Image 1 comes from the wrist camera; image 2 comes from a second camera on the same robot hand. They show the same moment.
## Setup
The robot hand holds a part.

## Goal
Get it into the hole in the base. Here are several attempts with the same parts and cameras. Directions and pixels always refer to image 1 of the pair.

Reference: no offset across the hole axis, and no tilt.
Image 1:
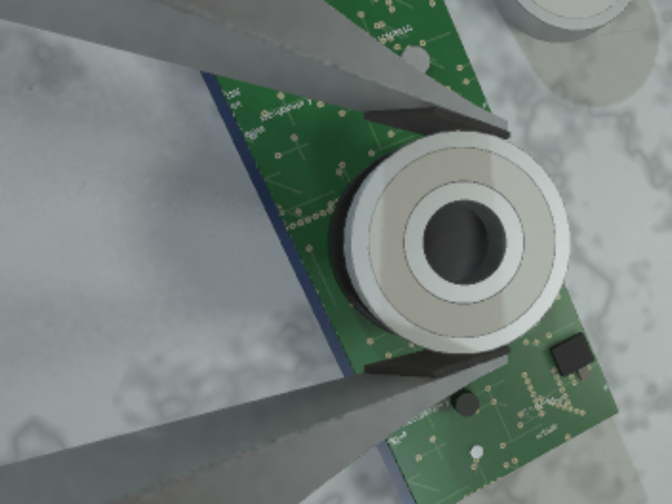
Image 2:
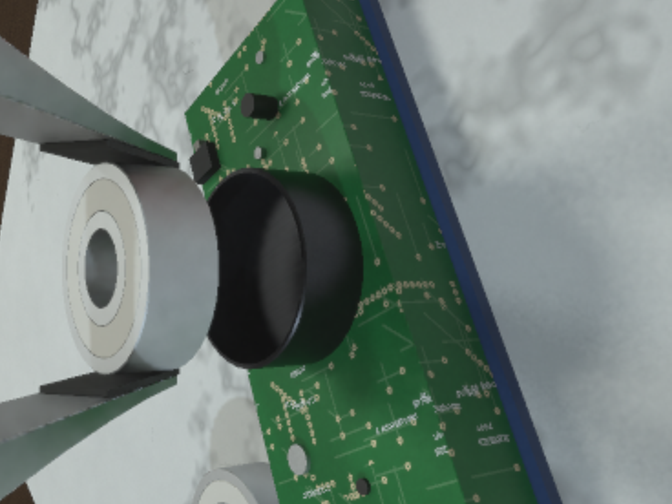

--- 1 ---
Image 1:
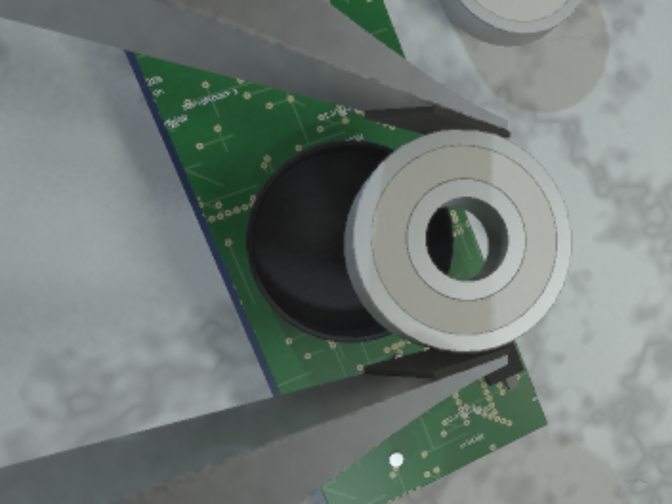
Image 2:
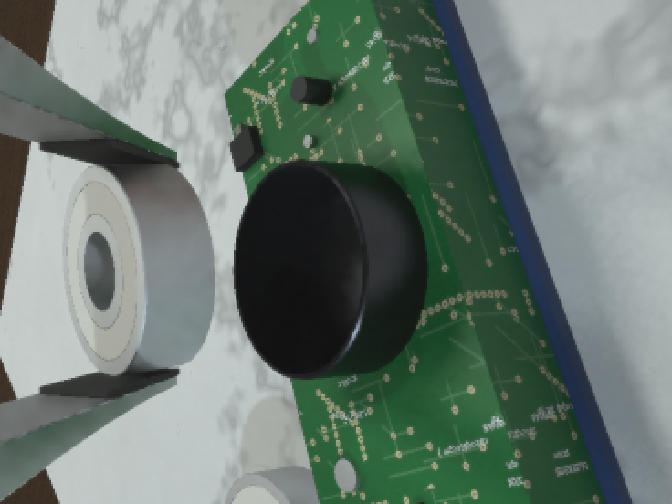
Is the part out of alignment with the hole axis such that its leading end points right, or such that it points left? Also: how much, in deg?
Left, 0.8°
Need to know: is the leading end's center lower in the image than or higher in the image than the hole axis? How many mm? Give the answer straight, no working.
Lower, 1.1 mm
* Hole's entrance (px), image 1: (354,241)
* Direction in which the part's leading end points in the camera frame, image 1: [-0.34, 0.08, 0.94]

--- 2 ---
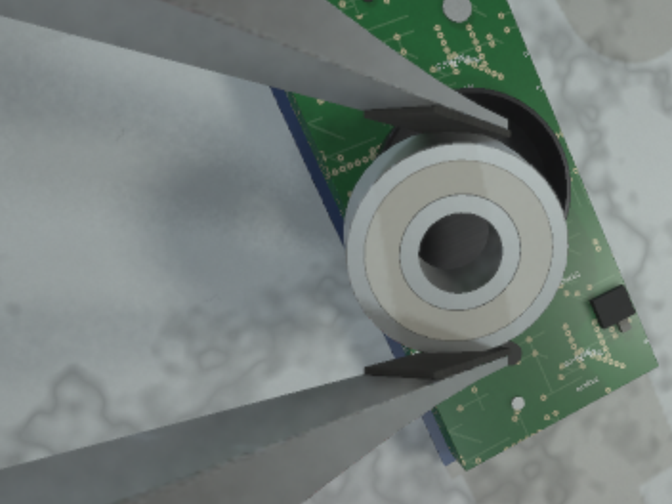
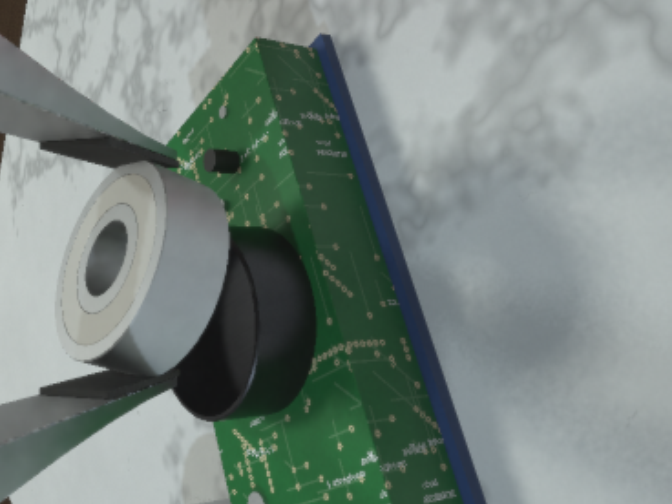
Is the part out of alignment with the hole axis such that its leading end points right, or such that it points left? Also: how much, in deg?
Right, 2.5°
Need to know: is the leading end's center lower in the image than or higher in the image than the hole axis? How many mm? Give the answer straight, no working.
Lower, 11.3 mm
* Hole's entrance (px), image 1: (477,186)
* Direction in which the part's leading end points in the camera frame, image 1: [-0.26, -0.29, 0.92]
